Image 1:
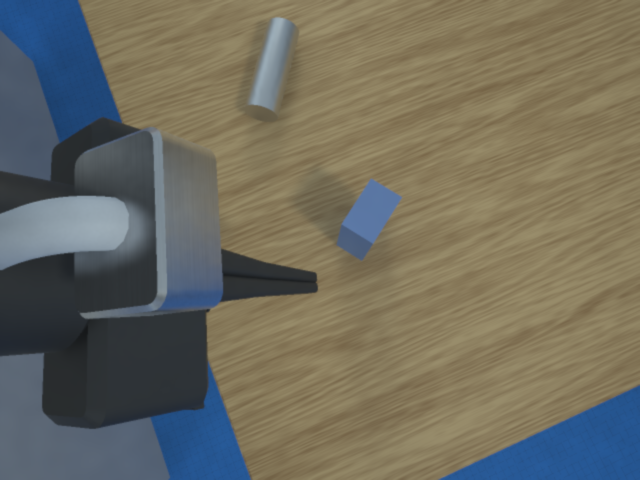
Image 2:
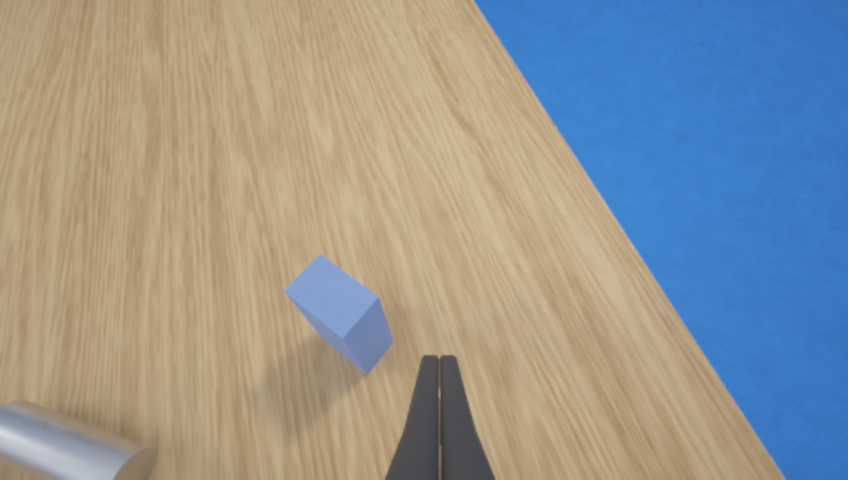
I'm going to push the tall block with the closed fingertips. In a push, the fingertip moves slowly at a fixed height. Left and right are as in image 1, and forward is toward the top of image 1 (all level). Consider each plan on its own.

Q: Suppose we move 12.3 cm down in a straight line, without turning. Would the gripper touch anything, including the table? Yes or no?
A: No

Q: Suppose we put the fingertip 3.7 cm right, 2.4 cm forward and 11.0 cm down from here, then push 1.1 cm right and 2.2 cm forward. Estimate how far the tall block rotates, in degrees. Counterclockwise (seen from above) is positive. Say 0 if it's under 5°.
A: 10
